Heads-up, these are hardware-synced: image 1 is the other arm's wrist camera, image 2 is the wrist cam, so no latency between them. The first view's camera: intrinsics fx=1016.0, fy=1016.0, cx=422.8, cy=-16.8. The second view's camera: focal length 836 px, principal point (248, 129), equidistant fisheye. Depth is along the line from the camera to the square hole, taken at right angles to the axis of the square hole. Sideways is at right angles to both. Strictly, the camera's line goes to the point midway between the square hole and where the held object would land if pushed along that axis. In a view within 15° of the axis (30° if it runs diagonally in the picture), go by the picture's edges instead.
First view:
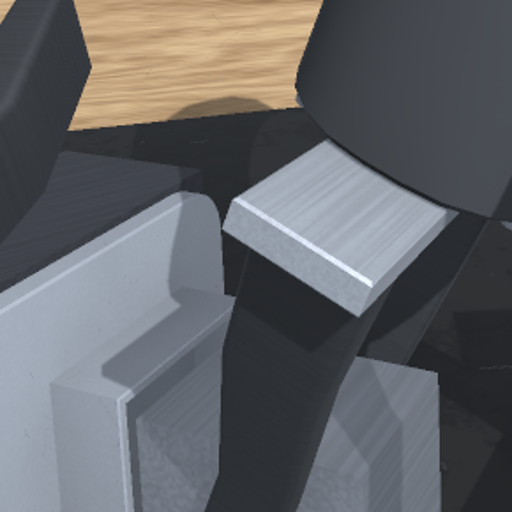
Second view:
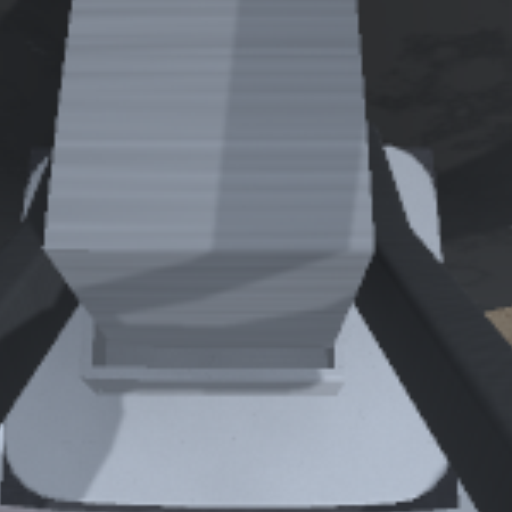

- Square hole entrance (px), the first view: (192, 438)
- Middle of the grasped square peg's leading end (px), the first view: (195, 449)
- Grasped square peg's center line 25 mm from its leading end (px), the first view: (295, 475)
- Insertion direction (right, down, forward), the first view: [-0.92, -0.05, 0.38]
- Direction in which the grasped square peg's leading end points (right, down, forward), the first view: [-0.92, -0.04, 0.38]
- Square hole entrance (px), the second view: (214, 253)
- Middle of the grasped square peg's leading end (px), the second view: (223, 244)
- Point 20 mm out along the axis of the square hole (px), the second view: (209, 212)
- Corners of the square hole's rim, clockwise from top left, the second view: (106, 148), (326, 148), (334, 368), (91, 366)
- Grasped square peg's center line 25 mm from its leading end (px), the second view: (218, 187)
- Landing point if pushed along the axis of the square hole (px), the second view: (223, 247)
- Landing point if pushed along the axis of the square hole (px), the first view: (188, 447)
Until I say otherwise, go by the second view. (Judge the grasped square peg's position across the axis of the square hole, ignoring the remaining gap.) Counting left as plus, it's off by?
-1.8 mm
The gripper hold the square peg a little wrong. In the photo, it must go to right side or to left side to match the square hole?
Left side
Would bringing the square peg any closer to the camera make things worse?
No
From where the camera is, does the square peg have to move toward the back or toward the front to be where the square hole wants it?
front
